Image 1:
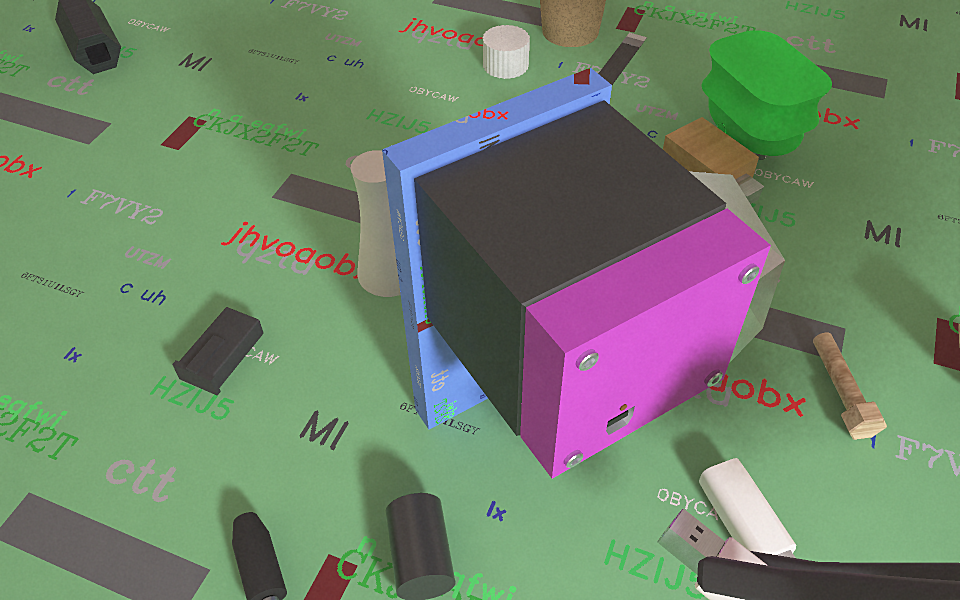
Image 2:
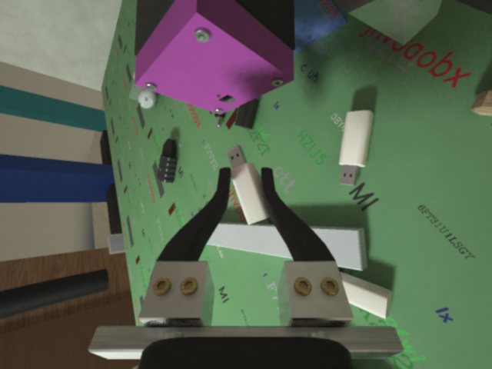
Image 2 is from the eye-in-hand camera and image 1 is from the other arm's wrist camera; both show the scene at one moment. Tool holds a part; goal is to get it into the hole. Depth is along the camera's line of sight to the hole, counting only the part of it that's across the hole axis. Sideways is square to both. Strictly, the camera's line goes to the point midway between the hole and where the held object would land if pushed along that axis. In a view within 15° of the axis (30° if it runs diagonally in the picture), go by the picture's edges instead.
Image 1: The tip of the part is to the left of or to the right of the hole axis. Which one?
Left
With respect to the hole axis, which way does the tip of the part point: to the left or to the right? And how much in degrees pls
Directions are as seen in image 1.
12° left
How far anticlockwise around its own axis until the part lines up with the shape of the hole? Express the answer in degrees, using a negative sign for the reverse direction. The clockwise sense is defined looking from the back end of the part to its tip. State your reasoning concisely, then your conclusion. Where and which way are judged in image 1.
Across its tip, its midline runs from [661, 535] to [675, 517]
Matched to the hole, that would run from [664, 531] to [673, 521]
So it's rolled about 21° clockwise
Answer: +21
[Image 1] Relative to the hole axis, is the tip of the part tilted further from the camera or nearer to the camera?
Nearer
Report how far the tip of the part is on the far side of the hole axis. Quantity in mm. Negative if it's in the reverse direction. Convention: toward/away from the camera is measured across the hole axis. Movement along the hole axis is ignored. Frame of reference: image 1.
+5.9
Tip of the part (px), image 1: [668, 526]
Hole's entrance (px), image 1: [619, 421]
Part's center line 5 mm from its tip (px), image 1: [686, 540]
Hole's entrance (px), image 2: [228, 99]
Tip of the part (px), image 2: [234, 148]
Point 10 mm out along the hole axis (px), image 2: [228, 117]
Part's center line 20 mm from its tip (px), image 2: [246, 180]
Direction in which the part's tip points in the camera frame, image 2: [-0.34, -0.92, 0.18]
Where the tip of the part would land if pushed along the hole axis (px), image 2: [234, 106]
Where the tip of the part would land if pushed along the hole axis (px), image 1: [603, 446]
